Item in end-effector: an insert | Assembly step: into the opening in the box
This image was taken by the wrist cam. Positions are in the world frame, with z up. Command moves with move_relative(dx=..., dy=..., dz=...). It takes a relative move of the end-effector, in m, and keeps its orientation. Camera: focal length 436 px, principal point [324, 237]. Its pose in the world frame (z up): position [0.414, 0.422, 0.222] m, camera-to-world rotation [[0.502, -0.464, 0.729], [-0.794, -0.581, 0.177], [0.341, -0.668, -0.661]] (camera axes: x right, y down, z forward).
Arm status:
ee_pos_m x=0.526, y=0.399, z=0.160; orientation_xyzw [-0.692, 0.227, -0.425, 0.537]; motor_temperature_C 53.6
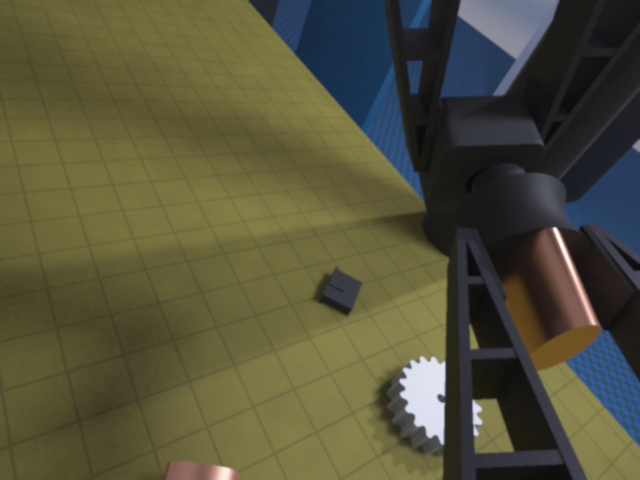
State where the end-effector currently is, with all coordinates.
x=0.526, y=0.399, z=0.160

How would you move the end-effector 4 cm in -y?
move_relative(dx=0.000, dy=-0.040, dz=0.000)

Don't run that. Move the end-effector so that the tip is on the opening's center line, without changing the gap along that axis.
move_relative(dx=0.002, dy=-0.001, dz=-0.004)

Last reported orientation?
[-0.692, 0.227, -0.425, 0.537]
